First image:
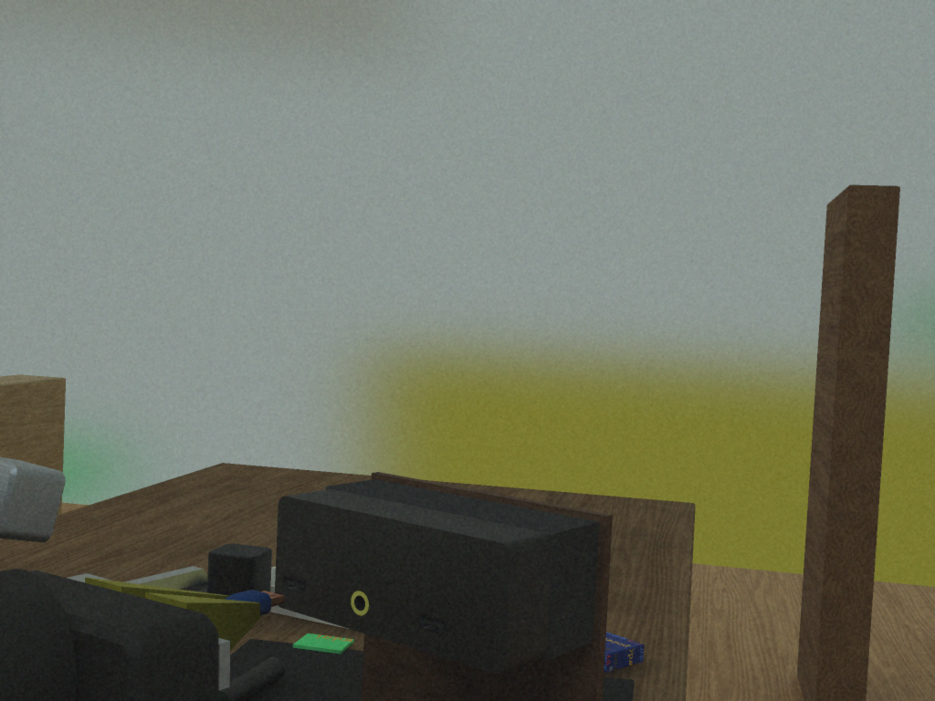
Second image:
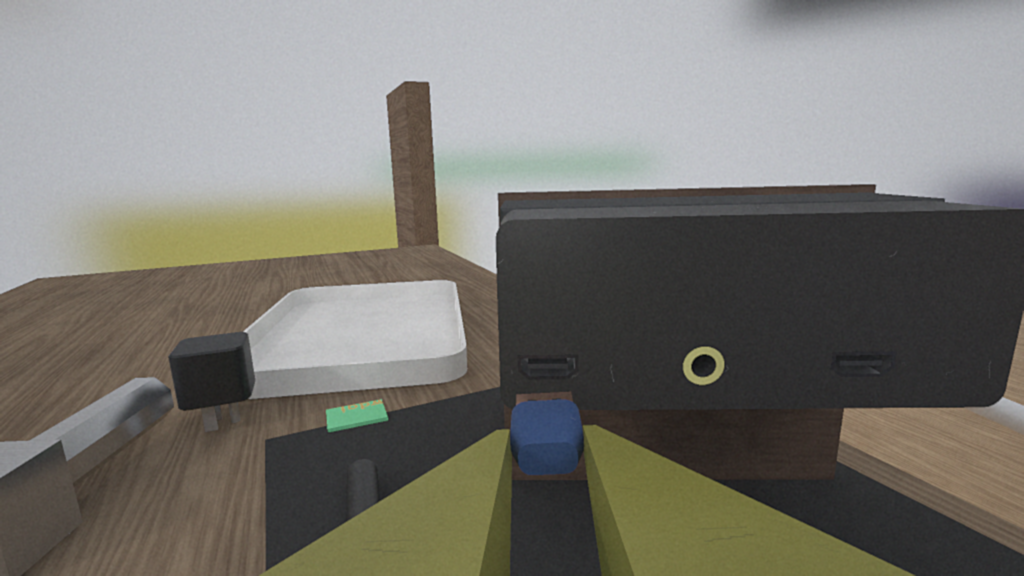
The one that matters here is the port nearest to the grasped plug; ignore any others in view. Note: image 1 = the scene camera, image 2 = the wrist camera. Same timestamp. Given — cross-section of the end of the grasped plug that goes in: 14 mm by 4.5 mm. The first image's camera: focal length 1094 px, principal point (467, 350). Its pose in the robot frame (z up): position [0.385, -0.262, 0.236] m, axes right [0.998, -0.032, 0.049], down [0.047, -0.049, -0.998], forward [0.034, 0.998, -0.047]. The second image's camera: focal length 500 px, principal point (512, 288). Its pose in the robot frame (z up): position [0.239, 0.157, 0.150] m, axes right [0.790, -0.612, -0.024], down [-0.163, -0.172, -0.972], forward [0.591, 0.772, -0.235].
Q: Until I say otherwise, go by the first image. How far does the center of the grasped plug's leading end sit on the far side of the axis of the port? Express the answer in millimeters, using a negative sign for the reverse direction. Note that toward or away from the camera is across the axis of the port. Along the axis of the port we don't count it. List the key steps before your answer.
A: The first image: tip at (274, 597), port at (294, 584)
The second image: tip at (544, 400), port at (548, 367)
Let g be the gap along the axis, d the offset away from the first image's camera, and s the offset downward in the first image
s ≈ 3.9 mm
In the first image it looks 10.1 mm out along the axis: 0.74 g + 0.67 d = 10.1
In the second image it looks -1.8 mm across the axis (right is positive): -0.96 d + 0.28 s = -1.8
Solving: g = 10.9 mm, d = 3.0 mm
So: 3.0
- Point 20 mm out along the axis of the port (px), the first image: (262, 592)
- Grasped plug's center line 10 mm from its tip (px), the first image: (258, 601)
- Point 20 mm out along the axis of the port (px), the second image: (551, 399)
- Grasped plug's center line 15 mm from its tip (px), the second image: (546, 430)
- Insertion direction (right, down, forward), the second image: [0.03, -0.24, 0.97]
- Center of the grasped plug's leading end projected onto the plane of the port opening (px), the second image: (543, 382)
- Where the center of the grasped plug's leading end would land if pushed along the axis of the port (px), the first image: (292, 593)
